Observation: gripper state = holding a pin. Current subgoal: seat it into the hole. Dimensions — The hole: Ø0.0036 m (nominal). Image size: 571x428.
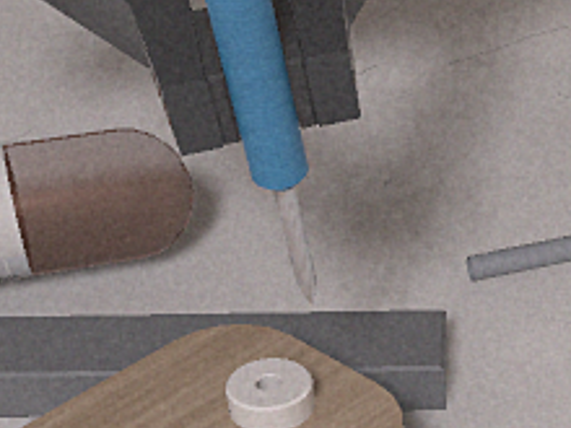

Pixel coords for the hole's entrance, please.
(268, 382)
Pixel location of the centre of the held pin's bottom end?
(312, 303)
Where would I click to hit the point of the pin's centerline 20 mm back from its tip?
(284, 188)
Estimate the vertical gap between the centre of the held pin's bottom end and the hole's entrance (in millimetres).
10
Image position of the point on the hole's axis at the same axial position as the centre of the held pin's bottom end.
(259, 321)
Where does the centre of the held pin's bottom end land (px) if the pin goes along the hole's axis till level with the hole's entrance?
(319, 364)
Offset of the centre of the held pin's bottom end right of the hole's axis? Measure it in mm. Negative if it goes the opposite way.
+8
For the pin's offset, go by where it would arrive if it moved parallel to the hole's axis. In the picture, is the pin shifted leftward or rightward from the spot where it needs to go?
It's shifted rightward.
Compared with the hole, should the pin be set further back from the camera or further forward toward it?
Further forward
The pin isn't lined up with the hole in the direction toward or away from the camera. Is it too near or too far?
Too far
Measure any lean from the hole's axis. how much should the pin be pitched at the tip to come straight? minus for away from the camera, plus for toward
+8°
